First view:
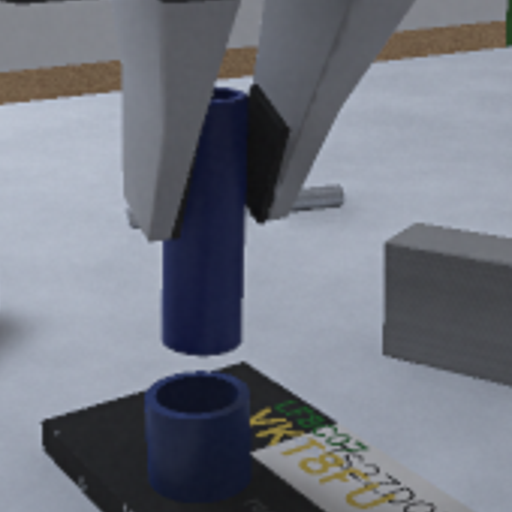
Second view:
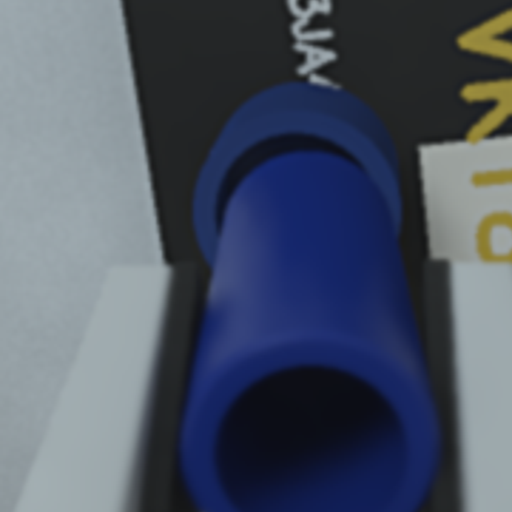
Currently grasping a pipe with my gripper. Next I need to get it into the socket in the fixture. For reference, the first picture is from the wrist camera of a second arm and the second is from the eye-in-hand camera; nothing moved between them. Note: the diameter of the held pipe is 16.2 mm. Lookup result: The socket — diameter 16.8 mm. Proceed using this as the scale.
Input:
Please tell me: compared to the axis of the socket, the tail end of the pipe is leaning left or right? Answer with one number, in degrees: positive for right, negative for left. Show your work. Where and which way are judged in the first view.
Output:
Tip at (201,339)
30 mm back along its center line: (204,195)
If it were straight, that would be at (196,196)
The difference has a component of 8.0 px right
At about 5.16 px/mm, that's 8.0 / 5.16 = 1.6 mm
Its tail end leans asin(1.6 / 30) = 3° that way, so its tip points left
Final answer: 3

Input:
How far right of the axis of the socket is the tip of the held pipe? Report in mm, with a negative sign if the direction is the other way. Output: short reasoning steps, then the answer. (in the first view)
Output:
Tip at (201,339), socket at (197,394)
Gap along the axis ≈ 11.2 mm
Pushed straight in, it lands at (203,390)
Its miss has a component of 6.5 px right
Scale that way ≈ 4.94 px/mm
Offset = 6.5 / 4.94 = 1.3 mm
Final answer: 1.3

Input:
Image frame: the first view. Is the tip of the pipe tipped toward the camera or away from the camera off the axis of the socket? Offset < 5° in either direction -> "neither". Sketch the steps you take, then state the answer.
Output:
If it were straight, the pipe would be seen about 66° from end-on
It's seen about 67° from end-on
Its tail end leans 67 - 66 = 1° away from the camera, so its tip points toward the camera
Final answer: neither

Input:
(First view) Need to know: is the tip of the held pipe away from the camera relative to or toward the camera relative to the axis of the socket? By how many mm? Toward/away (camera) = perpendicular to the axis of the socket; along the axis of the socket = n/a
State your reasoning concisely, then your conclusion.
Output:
The first view: tip at (201,339), socket at (197,394)
The second view: tip at (308,235), socket at (296,214)
Let g be the gap along the axis, d the offset away from the first view's camera, and s the offset to the right in the first view
s ≈ 1.3 mm
In the first view it looks 10.7 mm out along the axis: 0.9 g + 0.45 d = 10.7
In the second view it looks 1.7 mm out along the axis: 0.25 g - 0.95 d + 0.17 s = 1.7
Solving: g = 11.2 mm, d = 1.4 mm
Final answer: 1.4 mm away
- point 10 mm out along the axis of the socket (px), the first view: (195,348)
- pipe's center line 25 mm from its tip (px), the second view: (309,322)
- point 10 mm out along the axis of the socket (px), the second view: (291,239)
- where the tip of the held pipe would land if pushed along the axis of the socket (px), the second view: (313,207)
